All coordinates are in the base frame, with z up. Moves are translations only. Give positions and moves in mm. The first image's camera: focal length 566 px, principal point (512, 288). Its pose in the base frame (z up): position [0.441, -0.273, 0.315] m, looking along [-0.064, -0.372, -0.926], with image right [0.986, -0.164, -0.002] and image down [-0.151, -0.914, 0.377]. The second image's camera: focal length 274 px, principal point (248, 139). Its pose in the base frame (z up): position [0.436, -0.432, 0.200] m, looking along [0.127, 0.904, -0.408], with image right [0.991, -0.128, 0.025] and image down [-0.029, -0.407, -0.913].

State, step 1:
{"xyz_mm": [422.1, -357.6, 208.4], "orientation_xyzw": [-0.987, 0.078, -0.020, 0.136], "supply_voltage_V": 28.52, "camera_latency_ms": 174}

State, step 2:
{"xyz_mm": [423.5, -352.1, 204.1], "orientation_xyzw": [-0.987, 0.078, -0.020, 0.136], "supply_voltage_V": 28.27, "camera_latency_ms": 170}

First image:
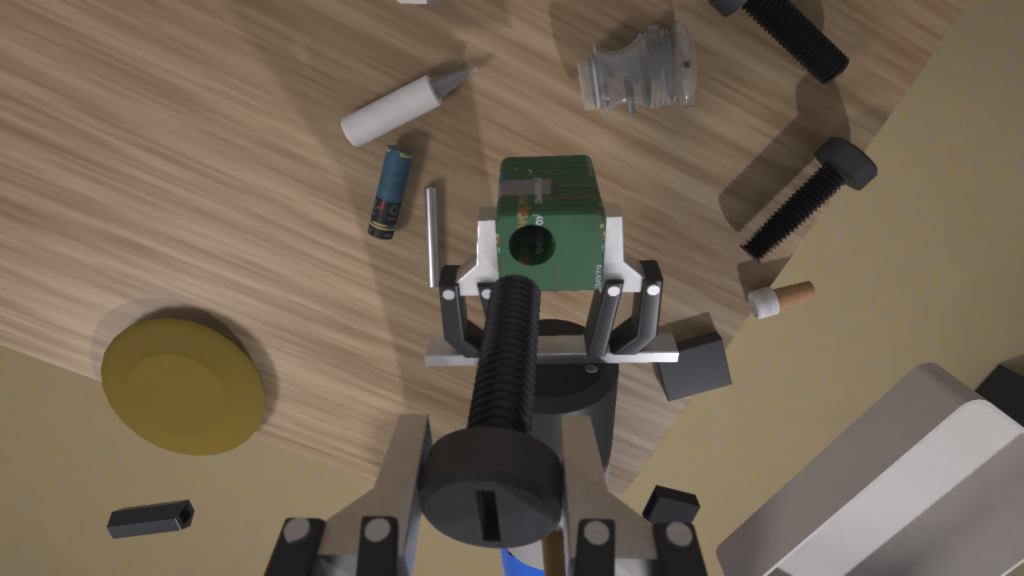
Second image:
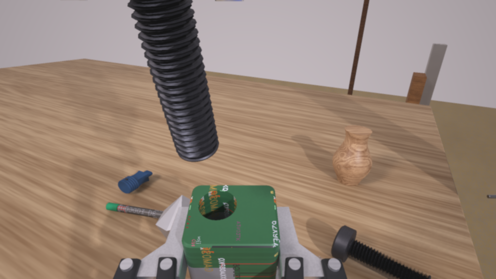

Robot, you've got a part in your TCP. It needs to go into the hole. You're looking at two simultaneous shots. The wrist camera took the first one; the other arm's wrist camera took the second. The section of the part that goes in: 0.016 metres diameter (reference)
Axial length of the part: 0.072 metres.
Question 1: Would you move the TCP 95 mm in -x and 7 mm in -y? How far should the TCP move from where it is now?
[-95.0, -7.0, 0.0]
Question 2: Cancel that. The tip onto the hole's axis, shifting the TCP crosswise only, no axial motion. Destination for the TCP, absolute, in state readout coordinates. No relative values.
[428.7, -353.6, 204.1]
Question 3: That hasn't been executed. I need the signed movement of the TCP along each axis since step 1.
[1.4, 5.5, -4.3]
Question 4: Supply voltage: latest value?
28.27 V
